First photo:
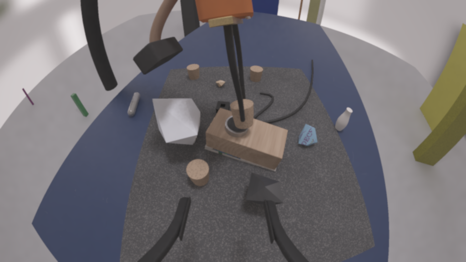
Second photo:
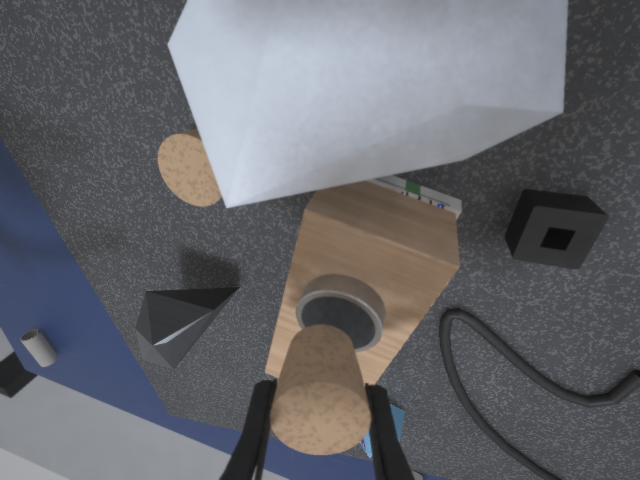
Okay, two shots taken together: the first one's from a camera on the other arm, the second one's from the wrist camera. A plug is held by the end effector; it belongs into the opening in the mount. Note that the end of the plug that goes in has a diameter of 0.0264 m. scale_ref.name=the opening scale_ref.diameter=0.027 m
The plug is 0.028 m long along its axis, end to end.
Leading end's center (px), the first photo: (244, 123)
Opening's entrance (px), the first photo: (237, 123)
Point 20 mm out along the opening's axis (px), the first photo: (238, 113)
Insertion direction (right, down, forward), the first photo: [-0.06, 0.62, 0.78]
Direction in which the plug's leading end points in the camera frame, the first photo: [0.15, 0.82, 0.55]
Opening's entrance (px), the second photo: (337, 324)
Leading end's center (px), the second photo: (321, 351)
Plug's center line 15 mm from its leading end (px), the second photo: (320, 384)
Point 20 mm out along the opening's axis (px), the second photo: (321, 374)
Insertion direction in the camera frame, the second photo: [0.28, -0.57, 0.77]
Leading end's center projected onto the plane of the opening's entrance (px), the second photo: (326, 336)
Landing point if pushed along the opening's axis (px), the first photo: (243, 126)

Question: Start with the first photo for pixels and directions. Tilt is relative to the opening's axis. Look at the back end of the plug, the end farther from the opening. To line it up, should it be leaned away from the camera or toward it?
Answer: Toward it

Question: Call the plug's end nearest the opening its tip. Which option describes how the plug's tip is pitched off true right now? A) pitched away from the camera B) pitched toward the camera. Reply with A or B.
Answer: B

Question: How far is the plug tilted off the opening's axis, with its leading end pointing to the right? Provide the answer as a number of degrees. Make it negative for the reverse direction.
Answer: 15

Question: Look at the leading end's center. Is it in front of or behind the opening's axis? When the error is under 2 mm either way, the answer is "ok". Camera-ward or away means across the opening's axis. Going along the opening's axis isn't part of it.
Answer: In front

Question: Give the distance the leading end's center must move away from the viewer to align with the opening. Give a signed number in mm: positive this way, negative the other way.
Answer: 3

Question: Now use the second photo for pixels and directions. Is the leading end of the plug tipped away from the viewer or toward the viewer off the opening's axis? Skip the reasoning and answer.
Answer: Away

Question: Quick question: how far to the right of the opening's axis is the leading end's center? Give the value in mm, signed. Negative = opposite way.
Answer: -2

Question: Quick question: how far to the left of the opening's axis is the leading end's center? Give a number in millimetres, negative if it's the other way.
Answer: 2
